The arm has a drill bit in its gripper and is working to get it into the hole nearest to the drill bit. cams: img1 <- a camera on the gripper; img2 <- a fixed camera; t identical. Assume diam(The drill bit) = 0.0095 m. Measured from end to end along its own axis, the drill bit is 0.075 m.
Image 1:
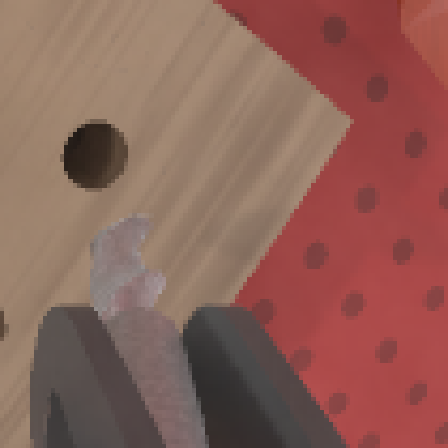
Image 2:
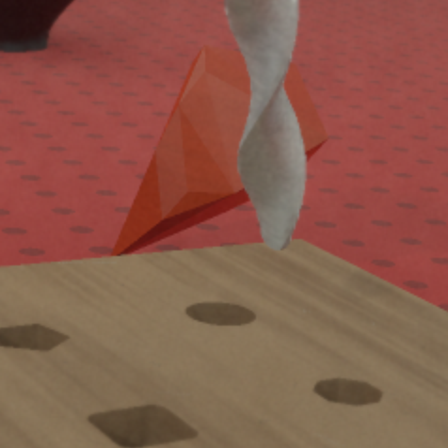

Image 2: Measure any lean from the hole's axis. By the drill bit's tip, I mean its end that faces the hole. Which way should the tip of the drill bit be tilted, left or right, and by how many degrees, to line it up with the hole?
Left, 8 degrees
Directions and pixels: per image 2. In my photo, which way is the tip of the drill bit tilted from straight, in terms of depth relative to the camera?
Away from the camera
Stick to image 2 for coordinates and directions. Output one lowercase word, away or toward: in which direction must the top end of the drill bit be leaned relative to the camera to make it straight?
away
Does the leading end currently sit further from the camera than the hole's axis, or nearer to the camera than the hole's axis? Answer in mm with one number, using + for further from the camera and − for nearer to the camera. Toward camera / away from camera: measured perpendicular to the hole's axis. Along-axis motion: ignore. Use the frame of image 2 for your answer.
-4.3
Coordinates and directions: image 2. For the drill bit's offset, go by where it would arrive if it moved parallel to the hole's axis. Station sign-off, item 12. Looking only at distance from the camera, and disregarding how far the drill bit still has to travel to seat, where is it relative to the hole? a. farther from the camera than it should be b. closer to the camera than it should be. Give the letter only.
b
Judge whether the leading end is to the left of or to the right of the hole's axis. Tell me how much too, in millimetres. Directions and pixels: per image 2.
Right, 6.8 mm
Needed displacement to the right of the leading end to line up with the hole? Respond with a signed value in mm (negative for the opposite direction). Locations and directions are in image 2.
-6.8
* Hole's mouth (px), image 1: (95, 155)
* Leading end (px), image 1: (120, 236)
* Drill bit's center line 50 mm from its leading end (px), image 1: (143, 382)
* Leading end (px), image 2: (275, 232)
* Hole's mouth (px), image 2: (220, 313)
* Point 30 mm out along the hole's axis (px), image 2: (239, 114)
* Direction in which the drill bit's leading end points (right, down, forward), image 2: [0.05, 0.82, 0.58]
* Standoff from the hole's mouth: 14.5 mm
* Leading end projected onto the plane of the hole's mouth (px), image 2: (266, 327)
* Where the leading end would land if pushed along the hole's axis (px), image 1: (83, 207)
